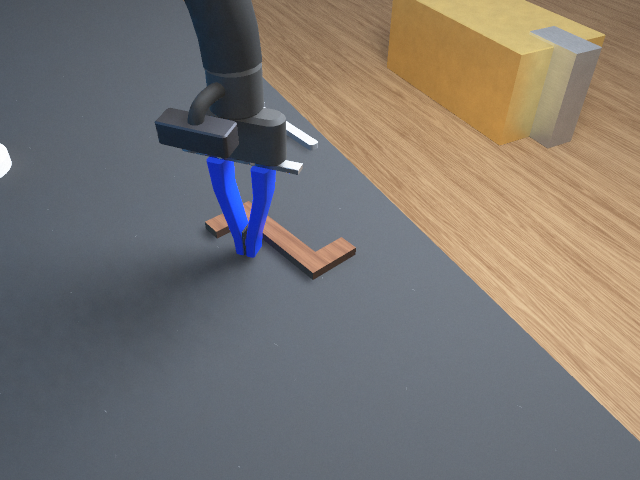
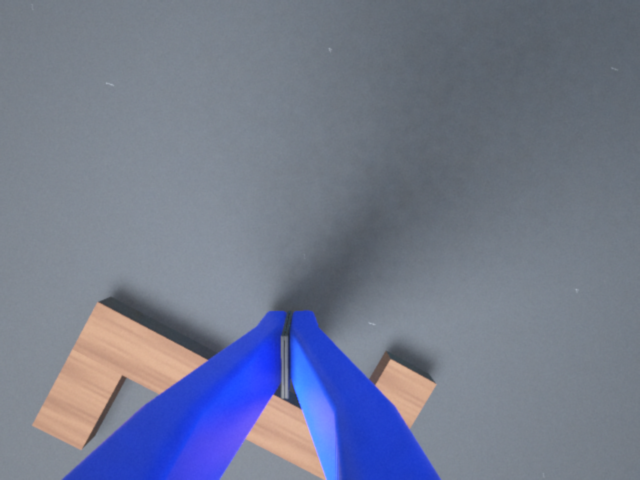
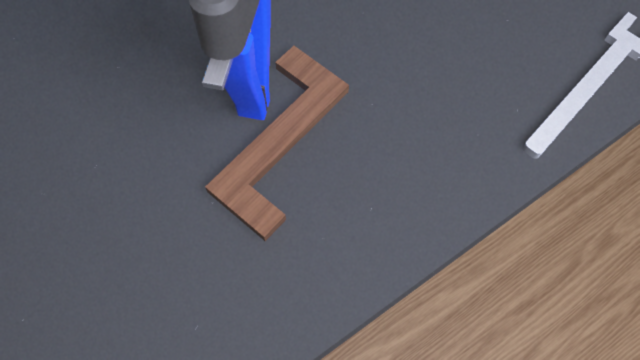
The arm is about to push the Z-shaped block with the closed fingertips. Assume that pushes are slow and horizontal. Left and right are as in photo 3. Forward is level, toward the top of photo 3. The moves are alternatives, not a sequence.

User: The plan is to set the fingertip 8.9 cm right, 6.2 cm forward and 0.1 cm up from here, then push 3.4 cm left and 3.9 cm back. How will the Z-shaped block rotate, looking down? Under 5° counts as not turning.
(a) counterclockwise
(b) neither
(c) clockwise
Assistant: b

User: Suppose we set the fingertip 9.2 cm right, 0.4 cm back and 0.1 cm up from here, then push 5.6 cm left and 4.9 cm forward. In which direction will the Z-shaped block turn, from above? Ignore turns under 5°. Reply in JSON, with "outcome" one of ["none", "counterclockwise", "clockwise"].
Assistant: {"outcome": "counterclockwise"}

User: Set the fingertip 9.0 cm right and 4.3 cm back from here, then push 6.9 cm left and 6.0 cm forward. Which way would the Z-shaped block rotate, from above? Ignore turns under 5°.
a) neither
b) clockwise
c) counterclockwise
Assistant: c

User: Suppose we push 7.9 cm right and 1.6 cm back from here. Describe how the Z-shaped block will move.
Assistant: It slides, and turns clockwise by about 35° (seen from above).

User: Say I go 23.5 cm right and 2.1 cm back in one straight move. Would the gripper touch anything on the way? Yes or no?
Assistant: Yes

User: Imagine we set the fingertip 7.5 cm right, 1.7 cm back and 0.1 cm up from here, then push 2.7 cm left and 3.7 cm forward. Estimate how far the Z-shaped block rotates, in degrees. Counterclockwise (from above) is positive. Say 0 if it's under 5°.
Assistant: 22

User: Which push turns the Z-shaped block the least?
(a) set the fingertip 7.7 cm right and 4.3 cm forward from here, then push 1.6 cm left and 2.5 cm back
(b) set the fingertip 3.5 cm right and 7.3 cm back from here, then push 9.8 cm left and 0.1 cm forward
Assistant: (a)

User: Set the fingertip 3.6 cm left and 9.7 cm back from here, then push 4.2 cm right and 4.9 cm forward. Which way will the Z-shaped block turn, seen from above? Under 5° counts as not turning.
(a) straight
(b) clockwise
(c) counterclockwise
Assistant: a

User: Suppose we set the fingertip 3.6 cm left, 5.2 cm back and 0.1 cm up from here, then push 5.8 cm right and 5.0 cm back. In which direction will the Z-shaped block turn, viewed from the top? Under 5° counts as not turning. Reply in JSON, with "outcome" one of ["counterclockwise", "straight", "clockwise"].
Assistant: {"outcome": "counterclockwise"}

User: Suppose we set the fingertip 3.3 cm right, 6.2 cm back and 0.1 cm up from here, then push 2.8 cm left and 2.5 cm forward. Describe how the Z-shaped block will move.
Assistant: It slides, and turns clockwise by about 20° (seen from above).

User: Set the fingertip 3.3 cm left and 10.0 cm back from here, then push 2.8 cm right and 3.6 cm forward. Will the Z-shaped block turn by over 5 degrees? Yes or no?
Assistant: No

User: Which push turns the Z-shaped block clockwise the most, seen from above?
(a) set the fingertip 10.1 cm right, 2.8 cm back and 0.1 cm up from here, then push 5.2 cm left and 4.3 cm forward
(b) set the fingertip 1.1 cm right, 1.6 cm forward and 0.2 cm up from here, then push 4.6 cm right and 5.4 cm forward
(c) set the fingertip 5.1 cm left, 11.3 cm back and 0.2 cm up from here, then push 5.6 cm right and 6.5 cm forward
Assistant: (b)
